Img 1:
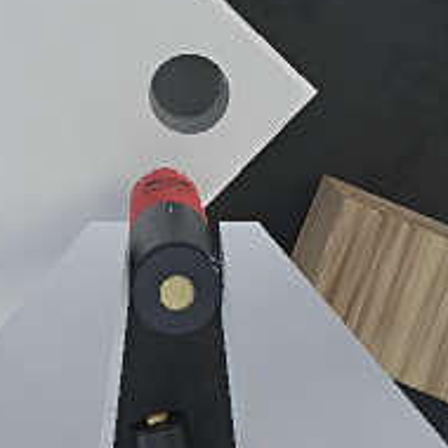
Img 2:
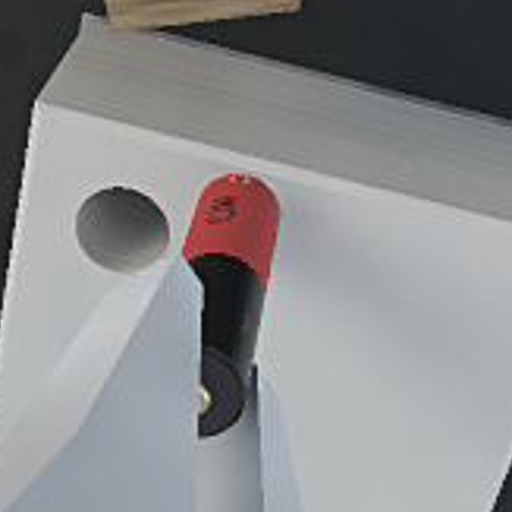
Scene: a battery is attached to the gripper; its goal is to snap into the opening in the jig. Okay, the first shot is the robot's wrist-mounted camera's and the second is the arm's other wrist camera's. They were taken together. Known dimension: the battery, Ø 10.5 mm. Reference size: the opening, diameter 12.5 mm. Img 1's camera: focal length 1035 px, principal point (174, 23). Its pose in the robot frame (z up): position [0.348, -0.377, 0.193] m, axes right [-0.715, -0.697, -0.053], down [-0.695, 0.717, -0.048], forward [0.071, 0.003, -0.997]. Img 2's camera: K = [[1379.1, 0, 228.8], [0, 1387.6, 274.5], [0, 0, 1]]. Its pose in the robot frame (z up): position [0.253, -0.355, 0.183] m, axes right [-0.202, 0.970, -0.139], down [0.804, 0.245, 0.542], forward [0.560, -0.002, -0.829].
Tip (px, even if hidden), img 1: (164, 201)
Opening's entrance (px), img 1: (189, 94)
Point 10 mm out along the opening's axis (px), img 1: (190, 99)
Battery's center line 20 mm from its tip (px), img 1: (169, 235)
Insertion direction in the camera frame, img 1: [0.00, -0.01, 1.00]
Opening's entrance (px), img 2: (122, 231)
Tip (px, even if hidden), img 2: (238, 212)
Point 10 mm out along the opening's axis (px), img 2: (106, 267)
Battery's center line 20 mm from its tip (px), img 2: (220, 283)
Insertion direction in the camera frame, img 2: [0.12, -0.48, 0.87]
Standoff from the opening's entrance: 3.3 mm
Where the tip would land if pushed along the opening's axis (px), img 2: (241, 200)
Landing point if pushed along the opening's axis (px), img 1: (164, 198)

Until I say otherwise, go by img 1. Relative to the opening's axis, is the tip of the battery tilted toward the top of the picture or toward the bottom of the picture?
Up

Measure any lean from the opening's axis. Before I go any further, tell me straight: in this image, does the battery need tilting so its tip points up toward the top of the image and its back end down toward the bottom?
No

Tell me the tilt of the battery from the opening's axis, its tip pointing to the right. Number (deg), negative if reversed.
-2

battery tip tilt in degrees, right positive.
-2

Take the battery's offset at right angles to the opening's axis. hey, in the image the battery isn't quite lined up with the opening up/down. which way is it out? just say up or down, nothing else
down

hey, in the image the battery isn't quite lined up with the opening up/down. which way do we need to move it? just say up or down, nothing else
up

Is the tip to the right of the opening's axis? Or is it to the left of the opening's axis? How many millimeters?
Left, 3.7 mm

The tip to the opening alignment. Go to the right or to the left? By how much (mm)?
Right, 3.7 mm

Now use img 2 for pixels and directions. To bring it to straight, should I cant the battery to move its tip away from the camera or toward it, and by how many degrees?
Tip toward the camera, 3°

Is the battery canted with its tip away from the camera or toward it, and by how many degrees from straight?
Tip away from the camera, 3°
